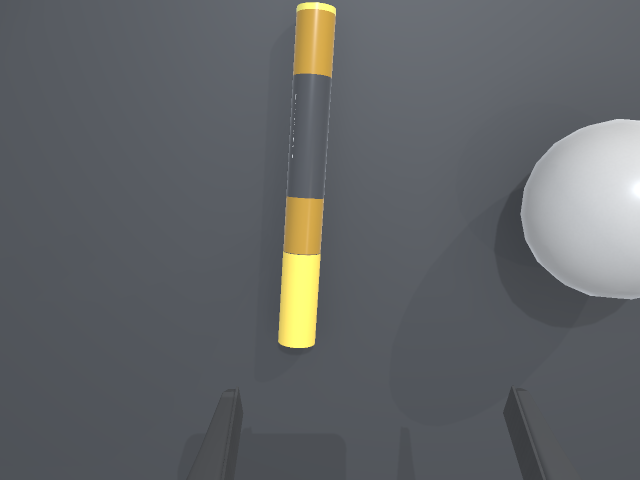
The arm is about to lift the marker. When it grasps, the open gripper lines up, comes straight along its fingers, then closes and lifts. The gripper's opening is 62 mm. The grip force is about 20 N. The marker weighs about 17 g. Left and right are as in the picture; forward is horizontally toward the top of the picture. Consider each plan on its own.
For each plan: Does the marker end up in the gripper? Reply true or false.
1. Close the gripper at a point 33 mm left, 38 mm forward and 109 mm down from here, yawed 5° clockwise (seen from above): true
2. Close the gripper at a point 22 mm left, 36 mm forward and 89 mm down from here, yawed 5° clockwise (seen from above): false
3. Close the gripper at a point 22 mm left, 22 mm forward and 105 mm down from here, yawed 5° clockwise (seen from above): true
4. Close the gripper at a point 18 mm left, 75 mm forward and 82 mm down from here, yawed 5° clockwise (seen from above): false
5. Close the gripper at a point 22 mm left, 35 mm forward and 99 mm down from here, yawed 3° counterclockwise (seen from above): false
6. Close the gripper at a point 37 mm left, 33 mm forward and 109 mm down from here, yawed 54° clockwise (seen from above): false
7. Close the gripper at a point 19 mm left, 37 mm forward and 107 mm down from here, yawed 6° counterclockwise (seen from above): true
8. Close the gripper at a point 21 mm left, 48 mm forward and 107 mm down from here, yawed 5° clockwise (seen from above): true
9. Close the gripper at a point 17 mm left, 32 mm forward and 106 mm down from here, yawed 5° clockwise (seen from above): true
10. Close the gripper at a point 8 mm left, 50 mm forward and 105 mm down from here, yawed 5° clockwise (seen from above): true
